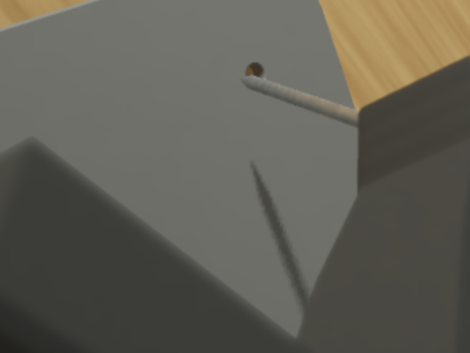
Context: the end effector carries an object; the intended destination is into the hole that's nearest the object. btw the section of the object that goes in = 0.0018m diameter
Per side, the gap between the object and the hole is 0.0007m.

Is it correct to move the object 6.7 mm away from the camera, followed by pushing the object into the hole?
No. Swing the object's tail end 14 deg up in the image and 3 deg away from the camera, pivoting on its tip. Then make that move, and guide it straight in.
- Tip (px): (240, 78)
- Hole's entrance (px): (255, 74)
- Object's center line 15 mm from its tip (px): (300, 99)
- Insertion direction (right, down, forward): [-0.62, 0.14, 0.77]
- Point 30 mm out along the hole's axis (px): (386, 54)
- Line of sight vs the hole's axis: 32 deg
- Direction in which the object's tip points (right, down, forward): [-0.60, -0.10, 0.79]
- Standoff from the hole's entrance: 6.8 mm
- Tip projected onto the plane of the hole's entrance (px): (215, 82)
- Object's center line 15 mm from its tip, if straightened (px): (303, 69)
